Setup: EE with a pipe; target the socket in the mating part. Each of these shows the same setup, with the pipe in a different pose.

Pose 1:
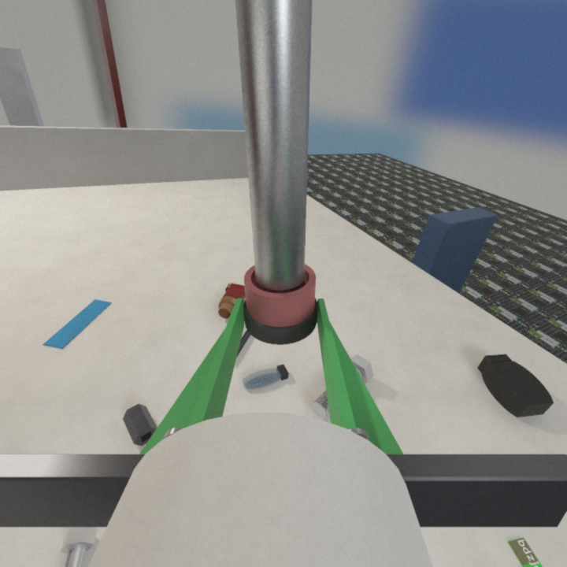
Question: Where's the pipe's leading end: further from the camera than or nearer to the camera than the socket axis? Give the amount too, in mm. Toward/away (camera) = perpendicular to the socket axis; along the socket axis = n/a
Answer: 0.0 mm
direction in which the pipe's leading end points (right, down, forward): [0.00, 0.84, 0.55]

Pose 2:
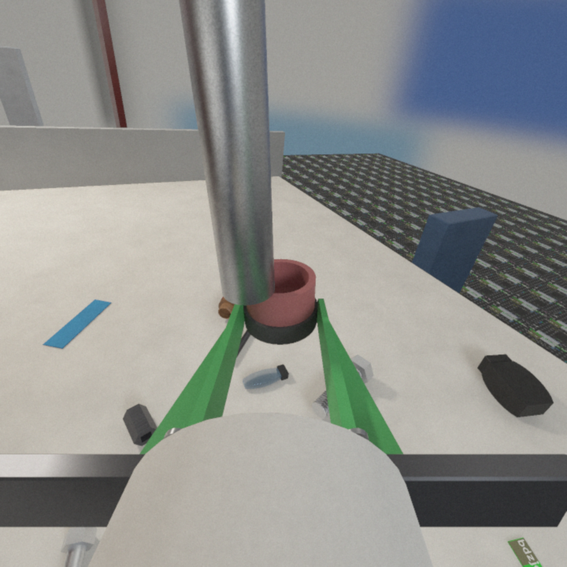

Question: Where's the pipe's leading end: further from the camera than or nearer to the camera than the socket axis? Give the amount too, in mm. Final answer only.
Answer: 9.5 mm nearer
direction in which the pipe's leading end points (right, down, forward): [0.00, 0.84, 0.55]

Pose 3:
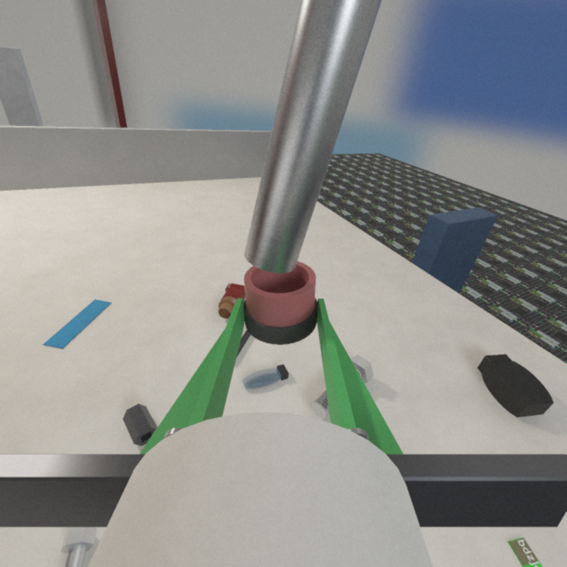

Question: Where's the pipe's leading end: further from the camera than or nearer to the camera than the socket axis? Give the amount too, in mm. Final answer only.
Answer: 4.8 mm nearer
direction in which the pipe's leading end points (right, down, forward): [-0.27, 0.83, 0.49]

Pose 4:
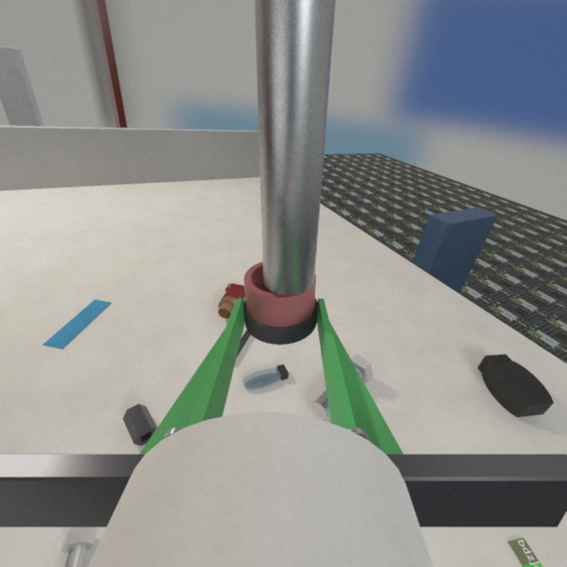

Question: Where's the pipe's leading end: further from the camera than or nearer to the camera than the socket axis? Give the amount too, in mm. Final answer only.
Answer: 5.6 mm nearer
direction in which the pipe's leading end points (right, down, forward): [-0.02, 0.84, 0.55]

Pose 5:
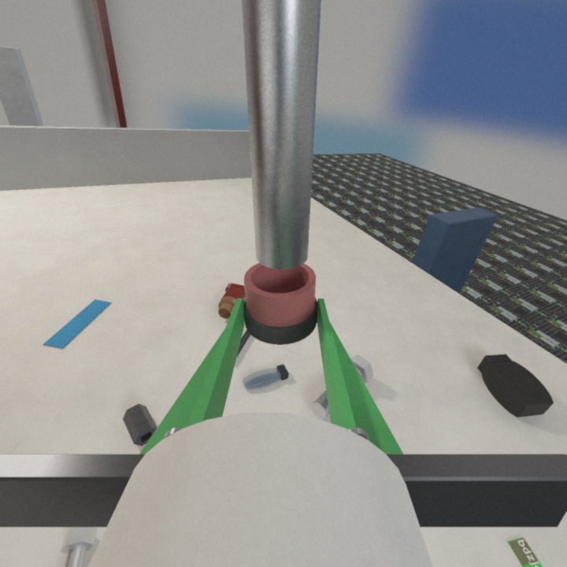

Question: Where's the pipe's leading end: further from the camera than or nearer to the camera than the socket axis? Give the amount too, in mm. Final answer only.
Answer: 2.1 mm nearer
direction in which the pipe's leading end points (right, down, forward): [-0.01, 0.83, 0.56]

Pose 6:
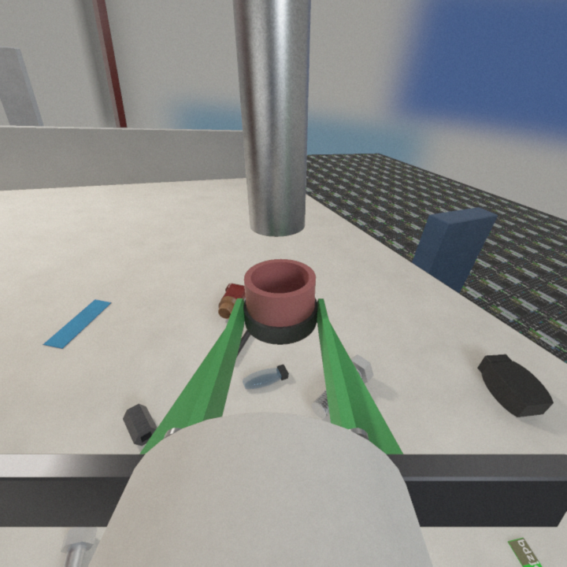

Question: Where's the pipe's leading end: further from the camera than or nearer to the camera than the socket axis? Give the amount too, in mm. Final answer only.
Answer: 1.9 mm nearer
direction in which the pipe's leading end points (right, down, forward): [0.00, 0.84, 0.55]

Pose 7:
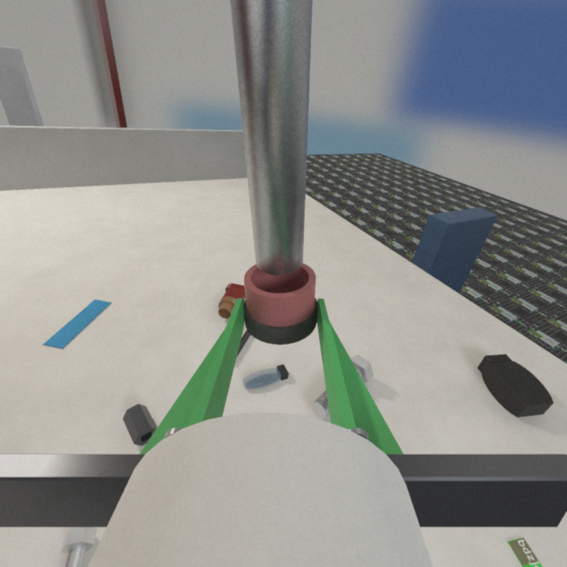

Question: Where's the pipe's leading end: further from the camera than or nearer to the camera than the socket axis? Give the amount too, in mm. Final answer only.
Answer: 7.2 mm further
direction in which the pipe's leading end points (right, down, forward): [0.00, 0.73, 0.68]

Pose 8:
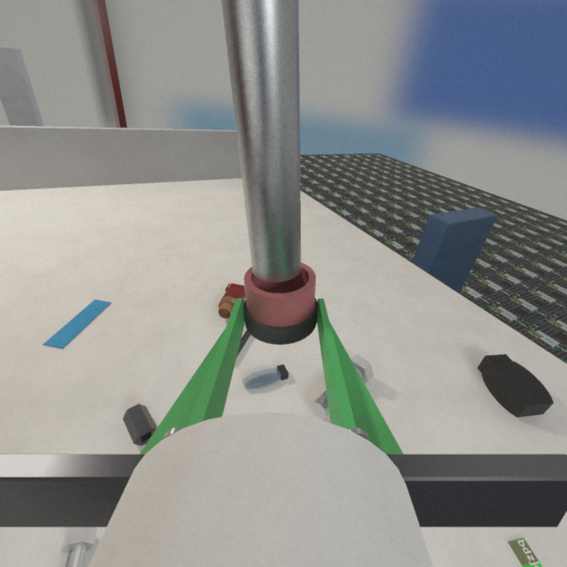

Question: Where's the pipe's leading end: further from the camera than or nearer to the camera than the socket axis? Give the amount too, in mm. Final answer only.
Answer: 2.3 mm further
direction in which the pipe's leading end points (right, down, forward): [0.03, 0.82, 0.57]
